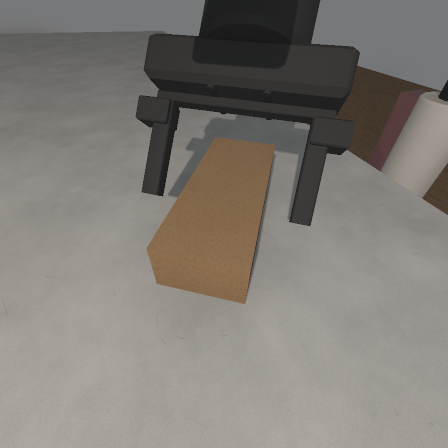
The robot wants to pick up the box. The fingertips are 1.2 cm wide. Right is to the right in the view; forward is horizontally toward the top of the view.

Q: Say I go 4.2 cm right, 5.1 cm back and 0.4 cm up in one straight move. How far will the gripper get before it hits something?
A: About 1.9 cm
